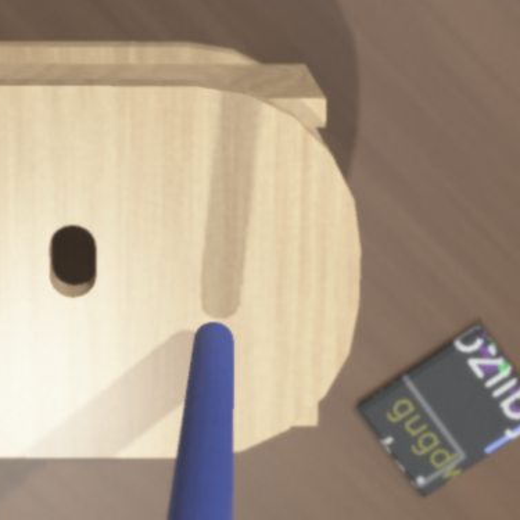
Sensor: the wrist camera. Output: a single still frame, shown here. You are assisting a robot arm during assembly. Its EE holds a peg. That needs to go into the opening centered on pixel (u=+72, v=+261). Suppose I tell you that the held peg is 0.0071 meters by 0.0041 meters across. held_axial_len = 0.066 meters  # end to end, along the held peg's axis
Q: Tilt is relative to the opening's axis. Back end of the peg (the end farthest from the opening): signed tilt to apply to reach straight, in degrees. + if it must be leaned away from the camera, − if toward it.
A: 12°

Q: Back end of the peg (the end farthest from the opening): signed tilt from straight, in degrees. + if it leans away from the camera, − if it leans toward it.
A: -12°

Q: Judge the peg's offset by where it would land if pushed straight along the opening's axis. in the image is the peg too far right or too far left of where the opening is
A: too far right

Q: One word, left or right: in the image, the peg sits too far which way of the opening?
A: right

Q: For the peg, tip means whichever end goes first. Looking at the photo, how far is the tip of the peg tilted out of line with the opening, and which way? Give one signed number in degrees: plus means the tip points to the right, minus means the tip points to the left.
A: 4°

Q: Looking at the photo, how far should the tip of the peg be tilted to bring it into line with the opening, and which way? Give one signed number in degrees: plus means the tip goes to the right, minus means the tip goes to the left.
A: -4°

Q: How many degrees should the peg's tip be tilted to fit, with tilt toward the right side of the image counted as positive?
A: -4°

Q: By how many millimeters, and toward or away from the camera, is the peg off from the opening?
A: 7 mm away from the camera.
